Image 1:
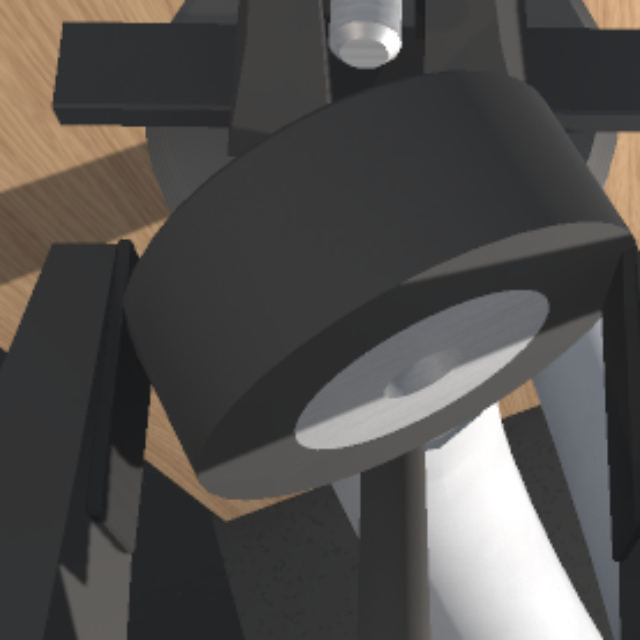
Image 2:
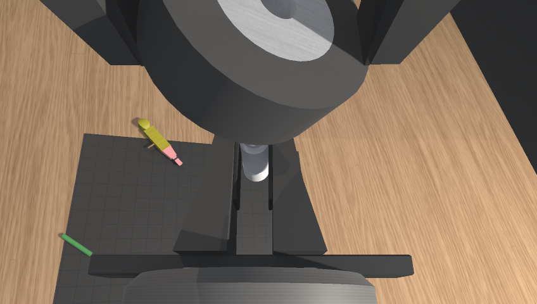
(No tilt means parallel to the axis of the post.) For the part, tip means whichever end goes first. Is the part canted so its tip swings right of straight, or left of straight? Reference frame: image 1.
Left
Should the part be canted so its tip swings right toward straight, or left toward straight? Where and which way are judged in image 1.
Right
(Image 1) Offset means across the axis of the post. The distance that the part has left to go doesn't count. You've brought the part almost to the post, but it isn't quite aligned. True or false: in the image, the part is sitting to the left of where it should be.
True
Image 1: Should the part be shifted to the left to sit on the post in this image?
No
